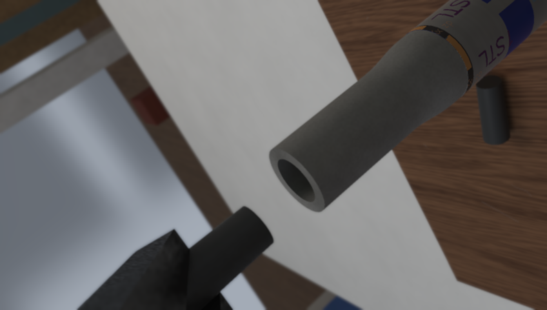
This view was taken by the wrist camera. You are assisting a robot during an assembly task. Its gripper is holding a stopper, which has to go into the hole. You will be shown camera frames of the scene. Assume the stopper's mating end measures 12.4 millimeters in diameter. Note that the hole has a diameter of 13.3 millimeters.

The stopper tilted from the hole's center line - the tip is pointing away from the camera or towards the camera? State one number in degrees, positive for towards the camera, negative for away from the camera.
0
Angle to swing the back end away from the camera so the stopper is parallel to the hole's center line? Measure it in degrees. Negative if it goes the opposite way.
0
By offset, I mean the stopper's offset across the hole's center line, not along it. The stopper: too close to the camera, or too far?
Too far
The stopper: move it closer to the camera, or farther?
Closer
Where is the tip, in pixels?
(257, 224)
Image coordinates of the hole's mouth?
(295, 180)
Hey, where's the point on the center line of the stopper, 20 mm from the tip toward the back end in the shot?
(192, 279)
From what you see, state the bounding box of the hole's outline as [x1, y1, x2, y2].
[277, 159, 315, 202]
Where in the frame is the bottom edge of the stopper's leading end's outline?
(273, 243)
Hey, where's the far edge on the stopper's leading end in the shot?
(253, 228)
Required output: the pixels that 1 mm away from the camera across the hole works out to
1.4
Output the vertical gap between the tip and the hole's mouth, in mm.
14.1 mm
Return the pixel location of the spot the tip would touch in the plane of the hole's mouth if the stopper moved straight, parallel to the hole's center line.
(299, 189)
